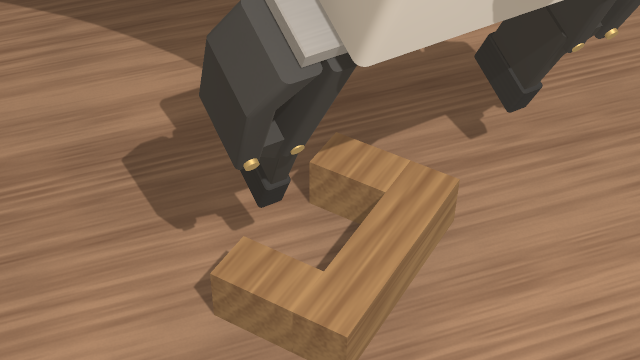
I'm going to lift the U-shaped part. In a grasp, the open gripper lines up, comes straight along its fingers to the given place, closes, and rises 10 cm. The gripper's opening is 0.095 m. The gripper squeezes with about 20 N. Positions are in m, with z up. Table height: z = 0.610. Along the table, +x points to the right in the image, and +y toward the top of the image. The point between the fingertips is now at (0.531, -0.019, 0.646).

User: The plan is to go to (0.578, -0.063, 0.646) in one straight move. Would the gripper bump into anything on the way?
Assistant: No.
